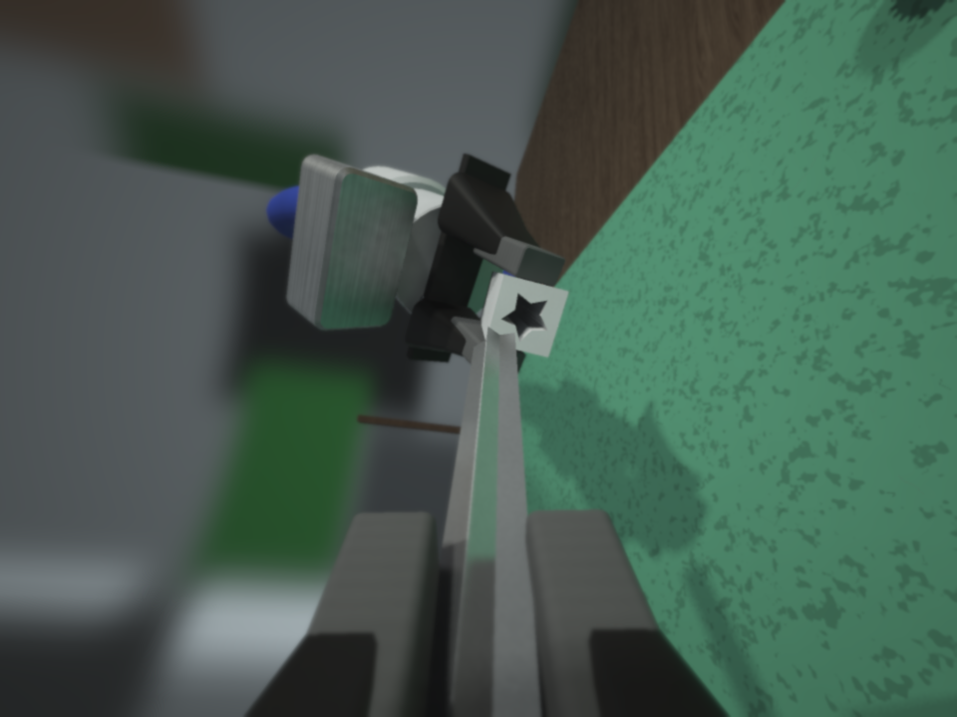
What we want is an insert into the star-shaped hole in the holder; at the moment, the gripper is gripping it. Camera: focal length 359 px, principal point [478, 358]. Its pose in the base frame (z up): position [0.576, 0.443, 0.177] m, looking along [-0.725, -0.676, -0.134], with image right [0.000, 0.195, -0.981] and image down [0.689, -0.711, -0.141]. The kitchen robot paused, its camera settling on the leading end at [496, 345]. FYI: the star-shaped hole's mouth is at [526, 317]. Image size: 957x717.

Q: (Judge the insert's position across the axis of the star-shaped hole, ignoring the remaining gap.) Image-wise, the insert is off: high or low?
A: Low
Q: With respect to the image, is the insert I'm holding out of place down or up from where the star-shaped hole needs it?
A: down
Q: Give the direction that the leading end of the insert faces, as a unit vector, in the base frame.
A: [-0.97, -0.24, -0.11]
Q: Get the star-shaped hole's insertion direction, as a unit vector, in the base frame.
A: [-0.88, -0.48, -0.06]
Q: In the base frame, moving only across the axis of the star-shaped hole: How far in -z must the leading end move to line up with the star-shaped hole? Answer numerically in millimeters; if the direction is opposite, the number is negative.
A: 9.4
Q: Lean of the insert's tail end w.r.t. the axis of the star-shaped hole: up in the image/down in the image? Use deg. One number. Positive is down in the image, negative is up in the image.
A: 14
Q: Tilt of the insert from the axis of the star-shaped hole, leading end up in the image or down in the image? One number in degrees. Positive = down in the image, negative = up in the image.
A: -14
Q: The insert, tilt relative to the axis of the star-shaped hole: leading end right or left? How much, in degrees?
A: right, 5°
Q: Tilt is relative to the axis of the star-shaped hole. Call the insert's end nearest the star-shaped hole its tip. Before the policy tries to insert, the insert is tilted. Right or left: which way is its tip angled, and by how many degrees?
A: Right, 5 degrees
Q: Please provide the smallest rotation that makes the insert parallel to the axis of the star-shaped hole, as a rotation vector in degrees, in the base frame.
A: [-2, 2, 15]
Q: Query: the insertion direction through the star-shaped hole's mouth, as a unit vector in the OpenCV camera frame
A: [-0.03, -0.26, 0.97]
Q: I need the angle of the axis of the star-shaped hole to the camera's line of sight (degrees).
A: 13°
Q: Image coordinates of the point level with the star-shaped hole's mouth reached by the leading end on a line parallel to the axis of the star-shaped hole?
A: [493, 337]
